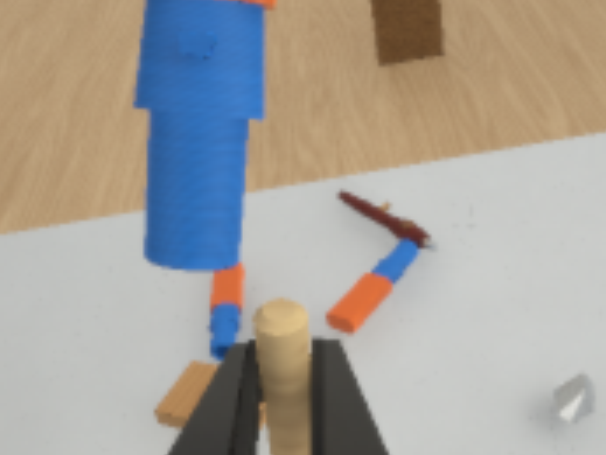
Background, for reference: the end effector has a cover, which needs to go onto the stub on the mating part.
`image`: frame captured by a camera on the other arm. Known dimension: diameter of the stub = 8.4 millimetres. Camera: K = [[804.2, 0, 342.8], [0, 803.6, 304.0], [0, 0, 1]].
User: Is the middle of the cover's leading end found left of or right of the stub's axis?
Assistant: Left
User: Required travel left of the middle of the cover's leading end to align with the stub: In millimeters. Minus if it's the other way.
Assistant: -11.8
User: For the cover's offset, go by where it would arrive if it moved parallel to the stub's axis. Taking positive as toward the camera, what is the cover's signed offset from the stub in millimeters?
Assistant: -6.4 mm
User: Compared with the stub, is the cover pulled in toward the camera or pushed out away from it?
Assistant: Pushed out
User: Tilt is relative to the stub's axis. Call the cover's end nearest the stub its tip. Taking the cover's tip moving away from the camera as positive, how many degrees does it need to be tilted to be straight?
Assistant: 23°
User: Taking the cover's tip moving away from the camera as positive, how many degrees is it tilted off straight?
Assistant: -23°
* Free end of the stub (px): x=279, y=309
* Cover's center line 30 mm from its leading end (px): x=203, y=51
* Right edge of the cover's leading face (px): x=239, y=263
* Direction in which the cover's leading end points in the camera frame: [-0.10, 0.96, 0.26]
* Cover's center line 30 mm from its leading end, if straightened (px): x=157, y=68
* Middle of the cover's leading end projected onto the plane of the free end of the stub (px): x=198, y=294
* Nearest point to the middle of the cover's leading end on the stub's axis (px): x=276, y=275
